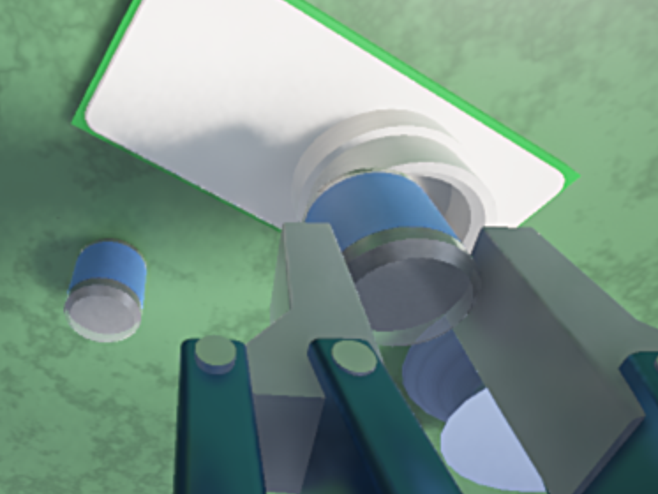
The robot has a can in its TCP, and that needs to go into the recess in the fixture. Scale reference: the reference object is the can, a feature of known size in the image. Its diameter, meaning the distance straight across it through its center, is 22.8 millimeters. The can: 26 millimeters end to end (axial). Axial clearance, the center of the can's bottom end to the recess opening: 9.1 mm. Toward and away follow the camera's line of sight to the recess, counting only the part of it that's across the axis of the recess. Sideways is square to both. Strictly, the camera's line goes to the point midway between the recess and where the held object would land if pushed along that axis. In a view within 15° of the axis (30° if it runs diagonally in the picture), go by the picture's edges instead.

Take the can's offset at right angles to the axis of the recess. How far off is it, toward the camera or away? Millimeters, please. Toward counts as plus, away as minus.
+17.6 mm
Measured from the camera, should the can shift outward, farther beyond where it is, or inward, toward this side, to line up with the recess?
Outward
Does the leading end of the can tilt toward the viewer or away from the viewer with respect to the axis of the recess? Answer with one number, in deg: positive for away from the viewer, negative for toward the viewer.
-0.3
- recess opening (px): x=403, y=235
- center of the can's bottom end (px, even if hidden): x=360, y=212
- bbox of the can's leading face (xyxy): [310, 171, 411, 250]
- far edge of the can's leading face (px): x=378, y=245
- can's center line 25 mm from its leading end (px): x=403, y=299
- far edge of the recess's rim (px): x=426, y=278
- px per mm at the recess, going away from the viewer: 3.5
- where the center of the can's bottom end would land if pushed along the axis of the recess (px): x=348, y=189
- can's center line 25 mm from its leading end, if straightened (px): x=403, y=299
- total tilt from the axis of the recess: 0.3°
